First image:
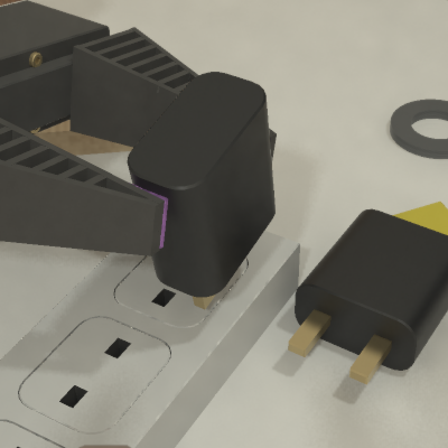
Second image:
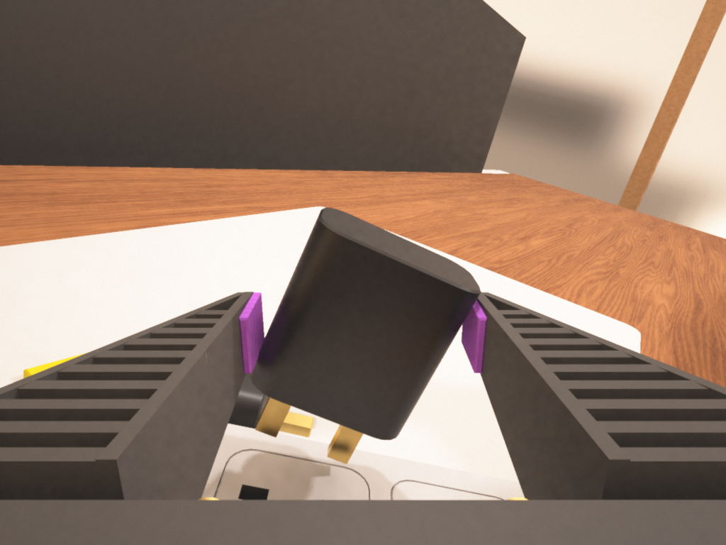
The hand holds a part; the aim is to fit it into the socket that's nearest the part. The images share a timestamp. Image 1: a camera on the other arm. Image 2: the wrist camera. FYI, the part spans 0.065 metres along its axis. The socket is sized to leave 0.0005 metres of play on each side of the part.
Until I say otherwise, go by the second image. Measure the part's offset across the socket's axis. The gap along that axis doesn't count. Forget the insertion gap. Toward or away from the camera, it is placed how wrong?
Too far away from the camera
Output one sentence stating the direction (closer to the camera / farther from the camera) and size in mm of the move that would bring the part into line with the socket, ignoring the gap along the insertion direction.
Move it 14.9 mm closer to the camera.
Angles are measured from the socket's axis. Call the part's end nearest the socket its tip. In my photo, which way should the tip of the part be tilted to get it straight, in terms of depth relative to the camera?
Away from the camera
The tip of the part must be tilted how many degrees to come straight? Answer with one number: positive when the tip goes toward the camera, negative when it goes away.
-2°
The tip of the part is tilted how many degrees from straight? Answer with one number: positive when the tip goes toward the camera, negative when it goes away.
+2°
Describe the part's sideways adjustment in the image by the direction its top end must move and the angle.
Left, 11°
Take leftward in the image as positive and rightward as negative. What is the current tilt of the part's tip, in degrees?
11°
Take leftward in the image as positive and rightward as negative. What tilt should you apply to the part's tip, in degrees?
-11°
